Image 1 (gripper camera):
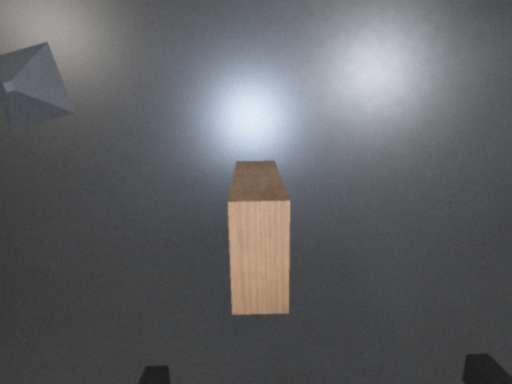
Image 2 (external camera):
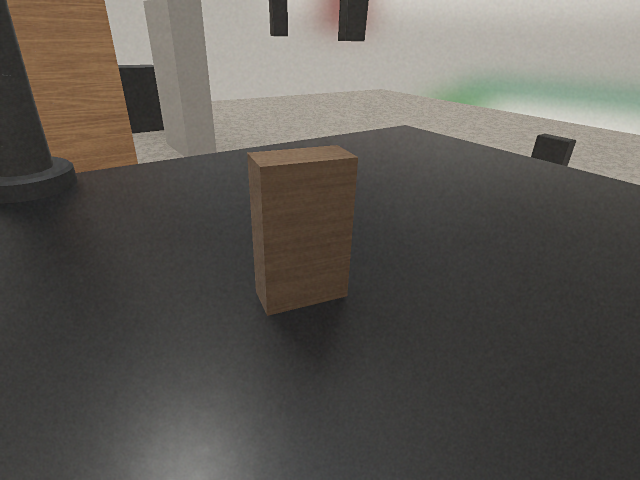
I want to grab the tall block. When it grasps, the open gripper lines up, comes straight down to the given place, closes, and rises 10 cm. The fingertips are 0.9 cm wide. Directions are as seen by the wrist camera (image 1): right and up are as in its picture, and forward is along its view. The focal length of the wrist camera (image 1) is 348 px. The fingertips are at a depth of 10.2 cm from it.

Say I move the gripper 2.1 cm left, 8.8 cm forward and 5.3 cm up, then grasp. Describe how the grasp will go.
It's held firmly, and lifts cleanly.

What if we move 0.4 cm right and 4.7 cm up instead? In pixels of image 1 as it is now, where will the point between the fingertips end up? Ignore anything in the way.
(332, 211)

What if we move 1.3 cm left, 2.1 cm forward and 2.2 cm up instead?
(270, 278)
